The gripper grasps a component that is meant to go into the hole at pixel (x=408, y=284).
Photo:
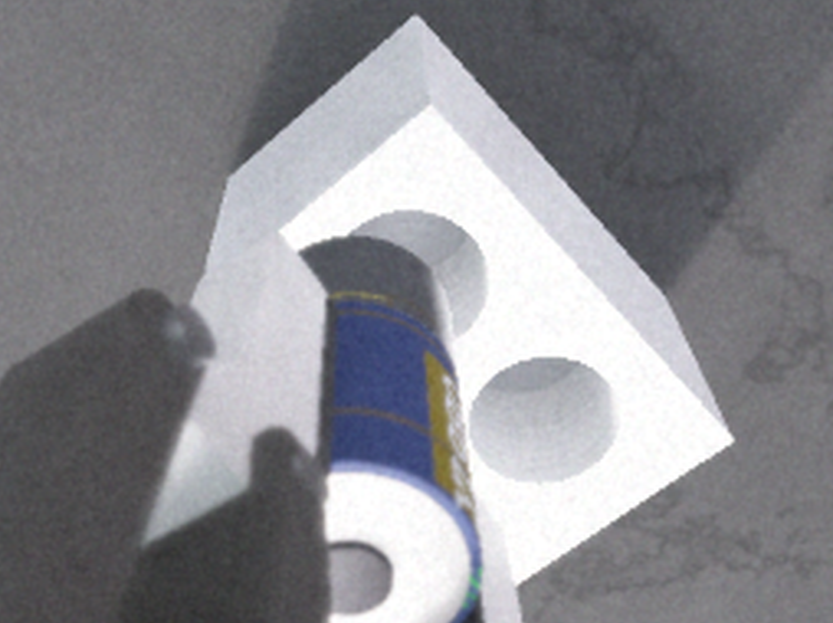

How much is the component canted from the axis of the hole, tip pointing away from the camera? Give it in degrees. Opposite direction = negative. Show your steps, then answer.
If it were straight, the component would be seen about 29° from end-on
It's seen about 29° from end-on
Its back end leans 29 - 29 = 0°
Final answer: 0
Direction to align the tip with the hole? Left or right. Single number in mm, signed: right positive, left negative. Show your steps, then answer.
Tip at (352, 322), hole at (408, 284)
Gap along the axis ≈ 34.6 mm
Pushed straight in, it lands at (354, 217)
Its miss has a component of 51.4 px left
Scale that way ≈ 6.23 px/mm
Offset = 51.4 / 6.23 = 8.3 mm
Final answer: +8.3
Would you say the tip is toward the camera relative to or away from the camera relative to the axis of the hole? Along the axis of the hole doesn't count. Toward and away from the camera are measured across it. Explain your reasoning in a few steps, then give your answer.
Tip at (352, 322), hole at (408, 284)
Gap along the axis ≈ 34.6 mm
Pushed straight in, it lands at (354, 217)
Its miss has a component of 69.0 px toward the camera
Scale that way ≈ 5.63 px/mm
Offset = 69.0 / 5.63 = 12.3 mm
Final answer: Toward
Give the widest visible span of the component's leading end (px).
195 px
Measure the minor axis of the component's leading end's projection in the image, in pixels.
170 px
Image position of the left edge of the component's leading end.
(255, 325)
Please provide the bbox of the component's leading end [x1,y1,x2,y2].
[255, 234, 450, 404]
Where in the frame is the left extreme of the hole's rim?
(326, 287)
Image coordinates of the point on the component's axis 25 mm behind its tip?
(350, 428)
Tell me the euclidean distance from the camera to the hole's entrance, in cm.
19.6 cm
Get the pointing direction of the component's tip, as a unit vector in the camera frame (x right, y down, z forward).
[-0.02, -0.47, 0.89]
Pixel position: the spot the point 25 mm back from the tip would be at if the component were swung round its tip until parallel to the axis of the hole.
(350, 428)
